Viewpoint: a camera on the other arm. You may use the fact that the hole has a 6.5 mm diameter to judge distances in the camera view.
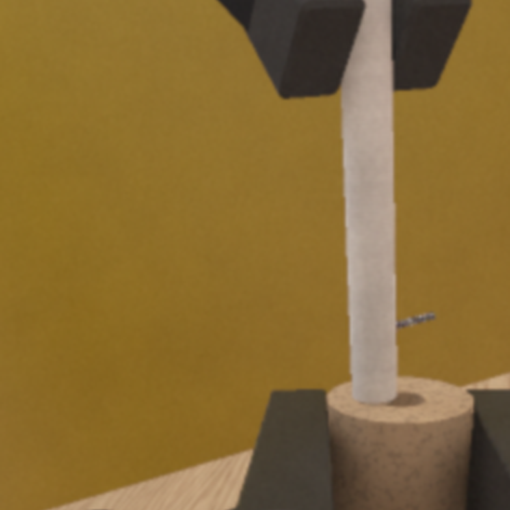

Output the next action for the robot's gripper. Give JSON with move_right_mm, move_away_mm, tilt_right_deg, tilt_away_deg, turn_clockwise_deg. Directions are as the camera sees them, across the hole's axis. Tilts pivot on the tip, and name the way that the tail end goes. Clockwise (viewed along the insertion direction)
{"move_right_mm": 3.1, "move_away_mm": 1.8, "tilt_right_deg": 3, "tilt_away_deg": 1, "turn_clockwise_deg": 0}
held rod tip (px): (374, 400)
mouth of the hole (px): (399, 398)
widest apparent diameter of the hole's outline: 52 px
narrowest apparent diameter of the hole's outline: 16 px
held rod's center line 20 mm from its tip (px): (370, 235)
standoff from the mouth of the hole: 0.3 mm
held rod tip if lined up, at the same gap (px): (399, 396)
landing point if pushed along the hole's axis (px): (374, 402)
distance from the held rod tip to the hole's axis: 3.6 mm
